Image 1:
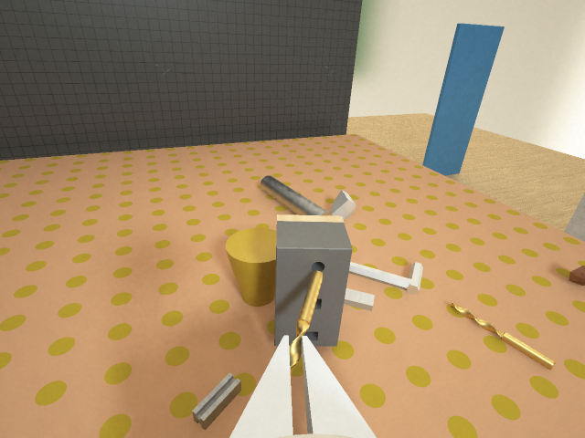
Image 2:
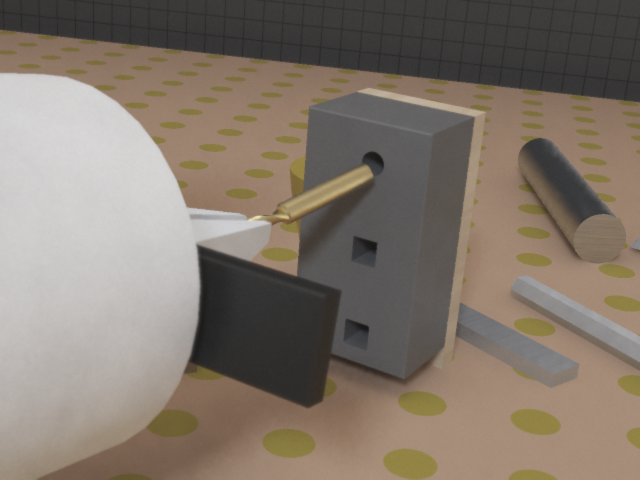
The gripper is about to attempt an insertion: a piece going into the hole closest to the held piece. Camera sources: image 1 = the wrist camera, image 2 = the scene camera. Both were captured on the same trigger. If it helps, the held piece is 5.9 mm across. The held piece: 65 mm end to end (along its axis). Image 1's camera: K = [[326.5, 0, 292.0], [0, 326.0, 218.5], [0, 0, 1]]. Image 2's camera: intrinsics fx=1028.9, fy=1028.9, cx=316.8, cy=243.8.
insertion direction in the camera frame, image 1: [-0.03, -0.49, 0.87]
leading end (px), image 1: [318, 273]
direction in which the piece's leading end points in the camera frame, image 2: [0.77, -0.40, 0.50]
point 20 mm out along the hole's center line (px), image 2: [334, 180]
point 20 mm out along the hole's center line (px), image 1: [322, 293]
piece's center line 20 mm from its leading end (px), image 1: [308, 306]
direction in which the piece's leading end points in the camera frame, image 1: [0.29, -0.66, 0.70]

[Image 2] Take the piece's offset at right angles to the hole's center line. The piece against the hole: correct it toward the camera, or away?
toward the camera
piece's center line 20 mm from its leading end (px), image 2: [310, 201]
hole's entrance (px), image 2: [372, 163]

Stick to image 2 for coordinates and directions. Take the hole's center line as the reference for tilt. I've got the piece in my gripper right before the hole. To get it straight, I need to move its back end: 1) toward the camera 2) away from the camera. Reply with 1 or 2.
1

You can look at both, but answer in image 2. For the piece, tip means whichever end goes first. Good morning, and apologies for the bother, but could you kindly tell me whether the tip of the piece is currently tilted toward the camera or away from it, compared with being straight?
Toward
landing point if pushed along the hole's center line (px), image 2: [372, 170]

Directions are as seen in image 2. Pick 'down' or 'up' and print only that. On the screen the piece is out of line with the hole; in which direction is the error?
down

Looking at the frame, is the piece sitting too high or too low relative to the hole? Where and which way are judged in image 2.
Too low
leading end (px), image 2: [367, 172]
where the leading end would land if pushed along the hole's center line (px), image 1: [317, 270]
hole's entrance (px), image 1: [318, 267]

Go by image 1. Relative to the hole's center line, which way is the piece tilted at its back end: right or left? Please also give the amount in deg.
left, 20.4°

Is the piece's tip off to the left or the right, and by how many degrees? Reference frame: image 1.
The right, 20.4°
